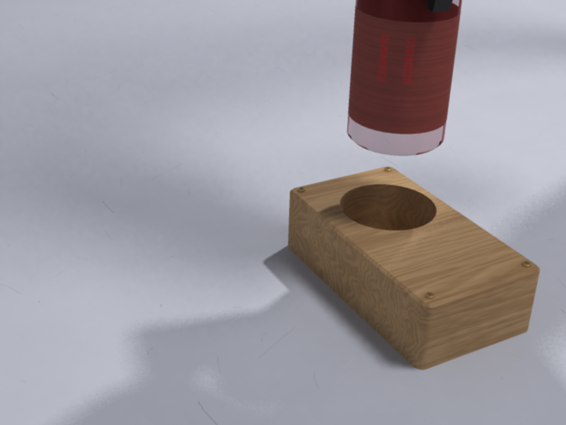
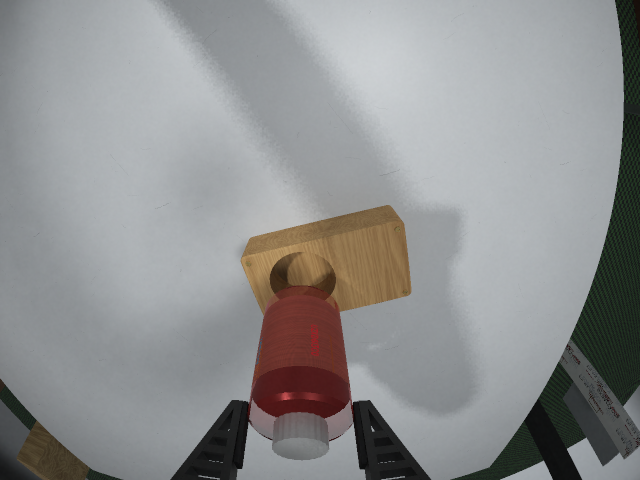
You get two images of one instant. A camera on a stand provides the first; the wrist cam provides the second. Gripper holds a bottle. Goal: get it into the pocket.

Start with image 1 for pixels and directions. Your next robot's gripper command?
It's lined up and straight, so guide it straight in.
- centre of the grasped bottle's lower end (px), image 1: [394, 137]
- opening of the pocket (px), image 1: [387, 206]
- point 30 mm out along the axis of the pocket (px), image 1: [393, 150]
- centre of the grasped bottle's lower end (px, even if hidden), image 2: [302, 314]
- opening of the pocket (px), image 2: [302, 281]
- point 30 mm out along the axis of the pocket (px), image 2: [302, 307]
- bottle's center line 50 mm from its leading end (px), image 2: [301, 378]
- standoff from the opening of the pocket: 37.1 mm
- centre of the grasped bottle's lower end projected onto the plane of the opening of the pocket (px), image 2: [303, 281]
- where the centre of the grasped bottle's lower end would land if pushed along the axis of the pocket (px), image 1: [388, 206]
